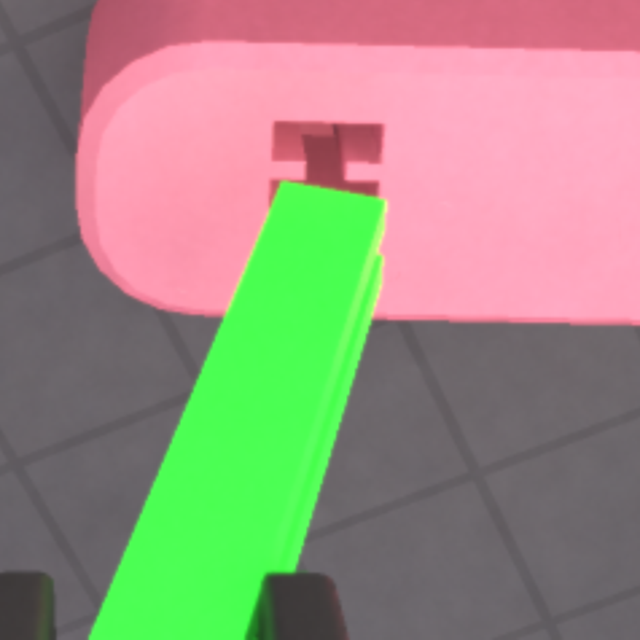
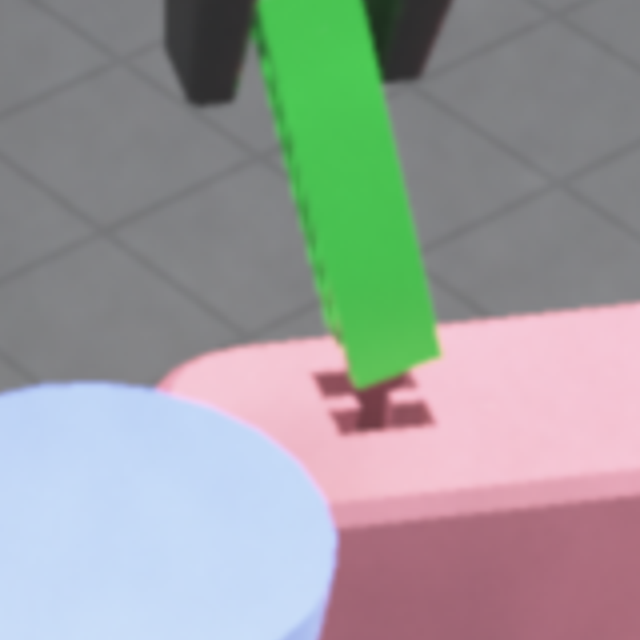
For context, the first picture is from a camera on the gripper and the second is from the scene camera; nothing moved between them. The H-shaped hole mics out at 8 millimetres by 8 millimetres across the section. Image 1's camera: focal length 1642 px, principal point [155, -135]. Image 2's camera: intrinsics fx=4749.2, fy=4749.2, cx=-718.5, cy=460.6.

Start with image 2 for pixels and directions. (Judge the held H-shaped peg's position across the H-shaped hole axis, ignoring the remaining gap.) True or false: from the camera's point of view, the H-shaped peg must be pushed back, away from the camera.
True
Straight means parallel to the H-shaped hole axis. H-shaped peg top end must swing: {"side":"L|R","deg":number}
{"side":"R","deg":14}
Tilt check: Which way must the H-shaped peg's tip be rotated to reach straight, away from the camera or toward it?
The tip must be rotated 14° toward the camera.
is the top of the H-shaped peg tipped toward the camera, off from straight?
yes
